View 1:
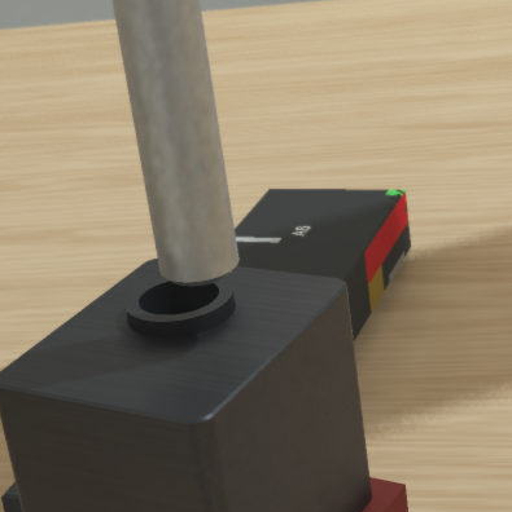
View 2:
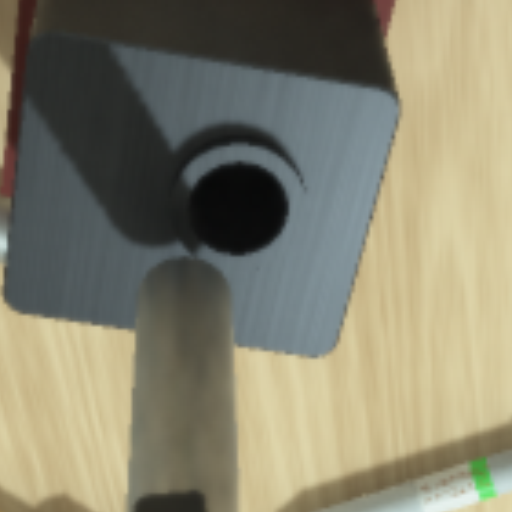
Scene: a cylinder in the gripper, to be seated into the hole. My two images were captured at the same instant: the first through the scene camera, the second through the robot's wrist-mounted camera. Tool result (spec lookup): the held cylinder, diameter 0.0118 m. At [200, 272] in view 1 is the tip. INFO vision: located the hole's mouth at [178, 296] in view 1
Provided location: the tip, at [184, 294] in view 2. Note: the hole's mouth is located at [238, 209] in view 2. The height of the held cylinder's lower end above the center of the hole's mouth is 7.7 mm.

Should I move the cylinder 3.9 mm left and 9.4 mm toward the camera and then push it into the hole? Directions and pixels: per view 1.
Not yet. That move goes the wrong way. Move the cylinder 3.9 mm left and 9.4 mm away from the camera. Then guide it straight in.
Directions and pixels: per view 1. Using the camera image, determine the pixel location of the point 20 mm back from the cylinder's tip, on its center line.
[179, 145]
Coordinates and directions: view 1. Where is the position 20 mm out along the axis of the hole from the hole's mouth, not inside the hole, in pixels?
[158, 177]
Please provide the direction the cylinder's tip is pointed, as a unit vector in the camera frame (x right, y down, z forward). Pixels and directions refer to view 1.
[0.15, 0.91, 0.39]
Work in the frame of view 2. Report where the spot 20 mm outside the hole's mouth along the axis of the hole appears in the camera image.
[241, 290]
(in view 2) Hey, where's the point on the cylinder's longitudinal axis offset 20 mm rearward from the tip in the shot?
[184, 382]
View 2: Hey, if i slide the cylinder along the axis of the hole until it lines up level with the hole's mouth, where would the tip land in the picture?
[184, 264]
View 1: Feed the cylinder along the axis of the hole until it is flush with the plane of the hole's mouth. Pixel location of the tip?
[208, 318]
